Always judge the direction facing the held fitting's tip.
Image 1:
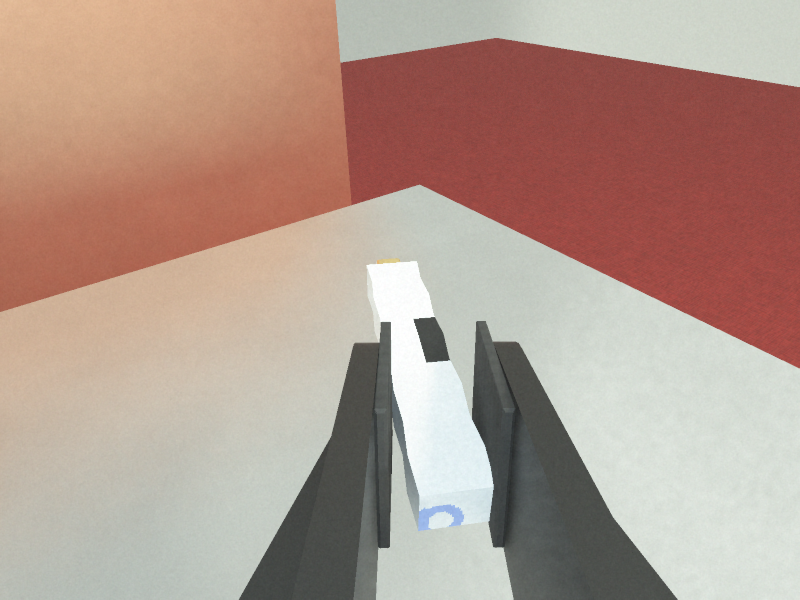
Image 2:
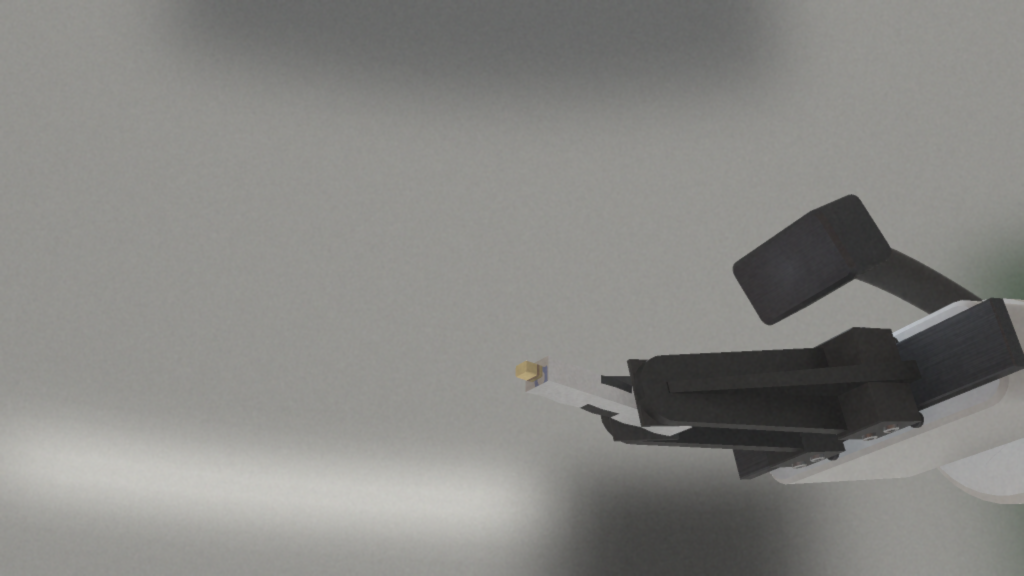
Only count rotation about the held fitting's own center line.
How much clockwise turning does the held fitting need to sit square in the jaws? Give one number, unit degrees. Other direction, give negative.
1
